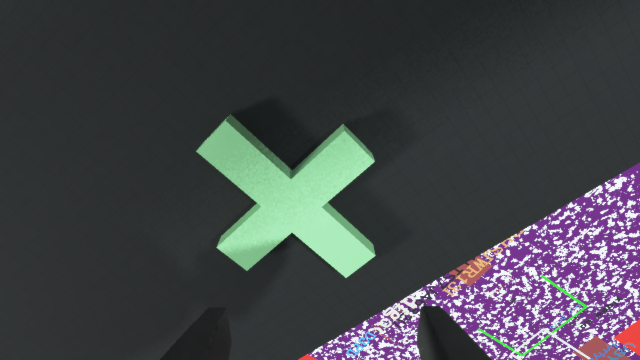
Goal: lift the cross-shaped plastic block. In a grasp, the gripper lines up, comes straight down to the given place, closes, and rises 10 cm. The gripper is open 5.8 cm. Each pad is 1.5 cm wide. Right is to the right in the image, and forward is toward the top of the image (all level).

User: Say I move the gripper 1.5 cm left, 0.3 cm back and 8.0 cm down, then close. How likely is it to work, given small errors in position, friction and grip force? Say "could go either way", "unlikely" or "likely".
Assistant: likely

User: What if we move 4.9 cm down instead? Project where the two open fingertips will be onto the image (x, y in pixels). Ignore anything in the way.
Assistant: [253, 236] and [392, 235]

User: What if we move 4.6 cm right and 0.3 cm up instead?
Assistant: [380, 332] and [573, 330]

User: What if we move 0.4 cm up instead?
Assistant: [226, 335] and [421, 334]

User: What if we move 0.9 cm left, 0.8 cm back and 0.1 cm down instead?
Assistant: [203, 342] and [385, 341]

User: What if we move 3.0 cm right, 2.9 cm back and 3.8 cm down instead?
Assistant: [325, 309] and [462, 308]

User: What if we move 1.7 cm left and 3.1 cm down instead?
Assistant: [200, 262] and [353, 261]
